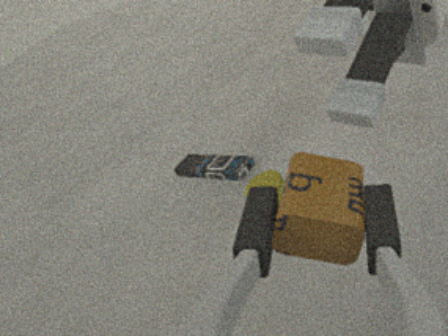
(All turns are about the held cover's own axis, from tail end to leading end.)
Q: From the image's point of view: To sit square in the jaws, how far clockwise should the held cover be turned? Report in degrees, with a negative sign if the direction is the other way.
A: -13
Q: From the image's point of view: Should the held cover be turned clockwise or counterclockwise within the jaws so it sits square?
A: Counterclockwise
